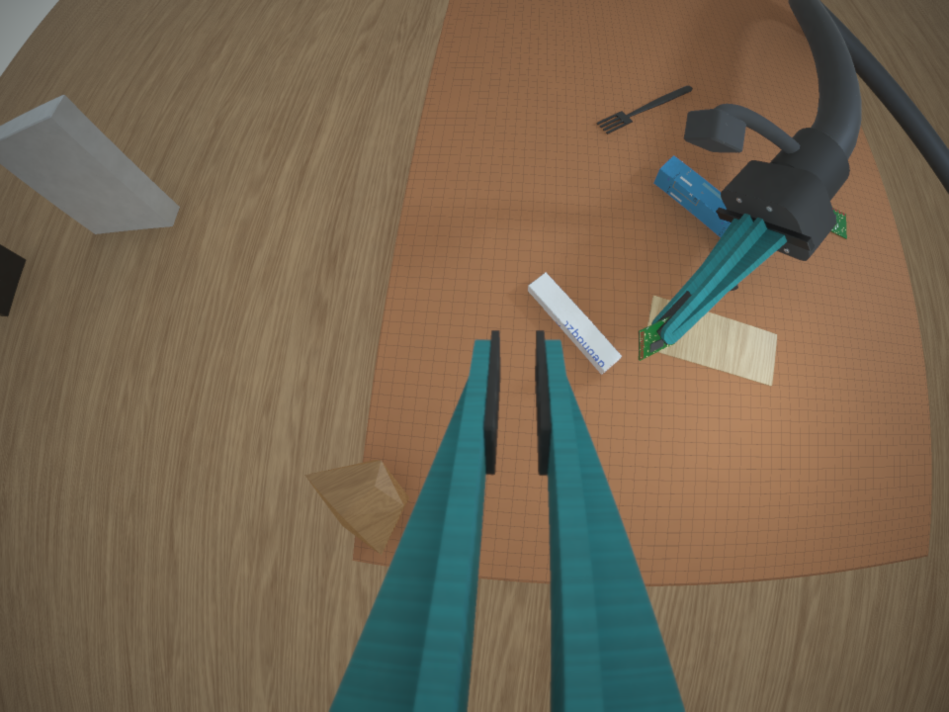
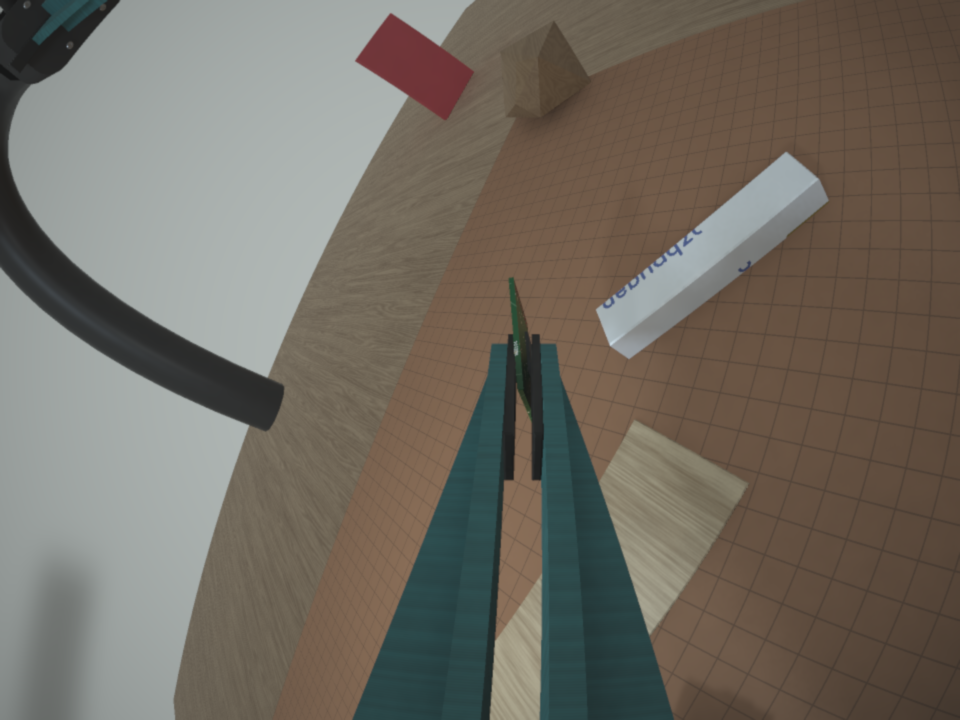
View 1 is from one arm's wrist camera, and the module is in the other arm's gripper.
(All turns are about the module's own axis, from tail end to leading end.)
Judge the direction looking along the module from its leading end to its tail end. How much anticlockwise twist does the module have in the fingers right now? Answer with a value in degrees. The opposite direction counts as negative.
-9

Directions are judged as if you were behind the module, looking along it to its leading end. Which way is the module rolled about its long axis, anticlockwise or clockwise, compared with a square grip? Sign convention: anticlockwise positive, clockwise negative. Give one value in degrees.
9
